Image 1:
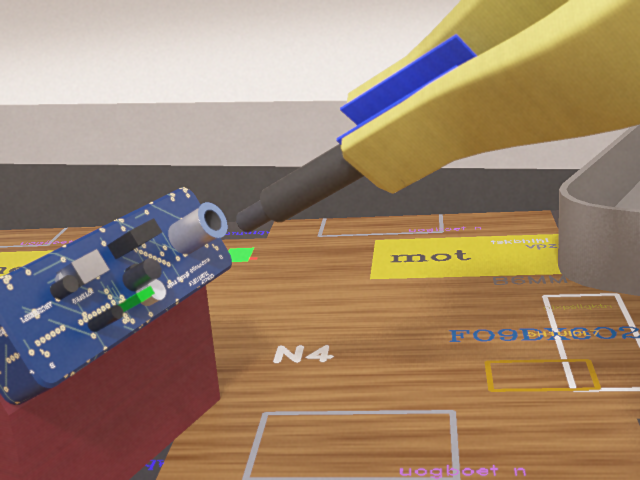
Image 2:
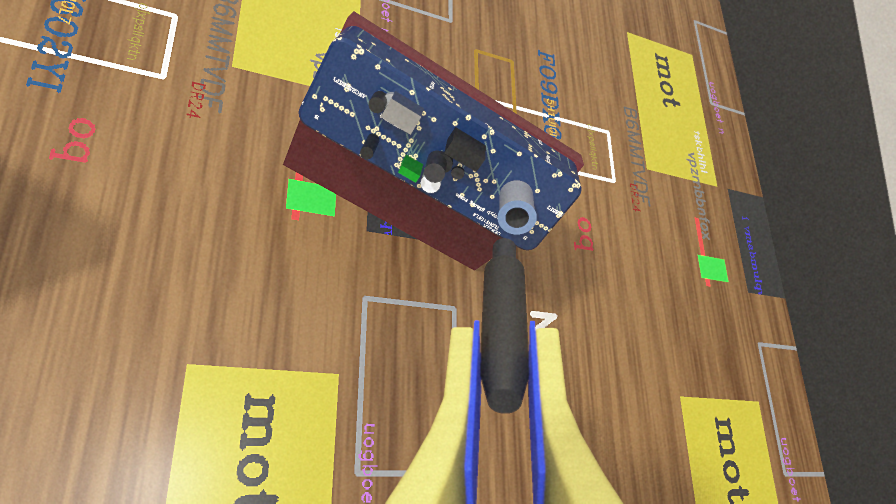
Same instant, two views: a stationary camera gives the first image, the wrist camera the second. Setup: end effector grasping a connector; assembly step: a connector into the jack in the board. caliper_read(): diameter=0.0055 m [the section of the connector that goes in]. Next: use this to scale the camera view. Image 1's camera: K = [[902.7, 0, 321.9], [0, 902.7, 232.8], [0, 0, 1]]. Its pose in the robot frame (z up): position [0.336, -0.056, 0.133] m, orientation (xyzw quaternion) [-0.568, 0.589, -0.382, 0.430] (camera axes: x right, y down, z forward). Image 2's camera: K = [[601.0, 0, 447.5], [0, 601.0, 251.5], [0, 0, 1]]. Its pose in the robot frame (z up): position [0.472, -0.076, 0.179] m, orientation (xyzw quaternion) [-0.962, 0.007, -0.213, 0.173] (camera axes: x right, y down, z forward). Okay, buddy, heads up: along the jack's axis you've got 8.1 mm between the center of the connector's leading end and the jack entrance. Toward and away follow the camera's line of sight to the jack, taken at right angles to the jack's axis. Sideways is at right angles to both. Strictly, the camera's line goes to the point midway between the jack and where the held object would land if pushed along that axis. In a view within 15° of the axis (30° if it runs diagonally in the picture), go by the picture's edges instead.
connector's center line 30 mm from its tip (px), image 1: (332, 170)
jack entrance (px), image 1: (212, 220)
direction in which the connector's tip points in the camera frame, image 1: [-0.73, 0.39, 0.56]
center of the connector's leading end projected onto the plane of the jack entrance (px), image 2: (504, 229)
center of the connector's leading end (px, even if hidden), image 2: (504, 246)
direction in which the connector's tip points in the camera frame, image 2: [0.08, -0.54, 0.84]
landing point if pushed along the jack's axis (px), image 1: (220, 236)
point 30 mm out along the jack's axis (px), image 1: (298, 168)
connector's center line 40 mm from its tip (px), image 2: (504, 361)
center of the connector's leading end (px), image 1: (242, 223)
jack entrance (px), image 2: (517, 217)
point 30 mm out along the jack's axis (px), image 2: (519, 288)
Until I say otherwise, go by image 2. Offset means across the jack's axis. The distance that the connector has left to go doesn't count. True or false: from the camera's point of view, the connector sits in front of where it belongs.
False
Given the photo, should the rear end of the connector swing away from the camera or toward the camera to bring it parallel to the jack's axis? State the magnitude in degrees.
0.0 deg
